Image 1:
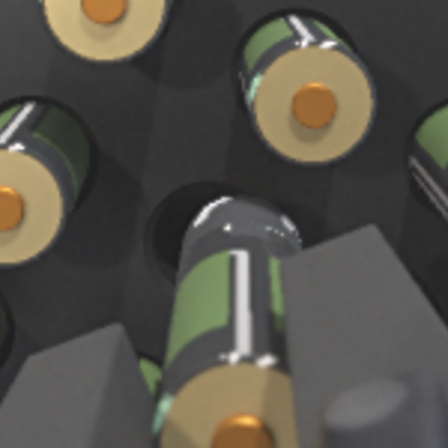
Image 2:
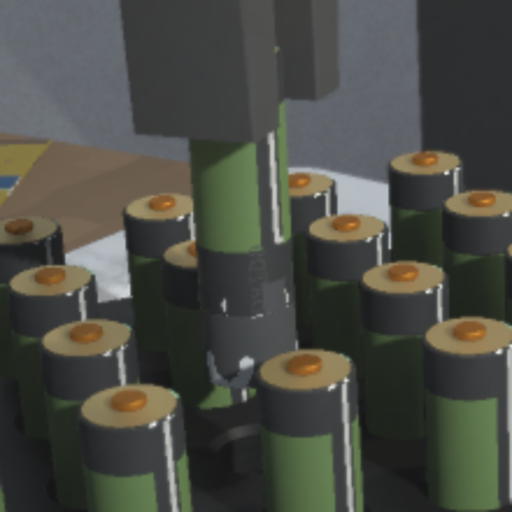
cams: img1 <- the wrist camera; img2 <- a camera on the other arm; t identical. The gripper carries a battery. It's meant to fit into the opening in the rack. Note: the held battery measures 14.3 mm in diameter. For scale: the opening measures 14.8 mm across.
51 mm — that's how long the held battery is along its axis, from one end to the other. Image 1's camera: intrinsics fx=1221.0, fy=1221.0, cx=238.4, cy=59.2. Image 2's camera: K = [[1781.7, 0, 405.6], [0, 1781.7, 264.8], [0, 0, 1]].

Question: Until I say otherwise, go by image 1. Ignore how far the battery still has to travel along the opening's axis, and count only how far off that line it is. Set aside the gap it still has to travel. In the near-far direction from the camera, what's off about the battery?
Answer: It's too near the camera.
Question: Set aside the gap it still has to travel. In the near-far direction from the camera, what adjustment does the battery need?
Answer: Move it farther from the camera.
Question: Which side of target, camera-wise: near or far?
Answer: Near.
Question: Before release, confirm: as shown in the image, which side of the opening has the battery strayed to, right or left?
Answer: Right
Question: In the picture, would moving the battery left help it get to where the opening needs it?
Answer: Yes
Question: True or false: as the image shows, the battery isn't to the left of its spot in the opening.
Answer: True
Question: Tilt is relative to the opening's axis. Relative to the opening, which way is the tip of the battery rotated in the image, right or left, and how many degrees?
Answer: Right, 1.9 degrees
